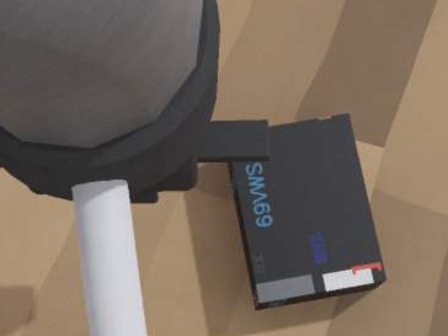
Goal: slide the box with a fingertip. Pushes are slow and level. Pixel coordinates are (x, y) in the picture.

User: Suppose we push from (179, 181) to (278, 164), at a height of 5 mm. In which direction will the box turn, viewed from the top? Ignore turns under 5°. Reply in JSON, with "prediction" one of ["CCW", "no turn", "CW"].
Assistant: {"prediction": "CW"}
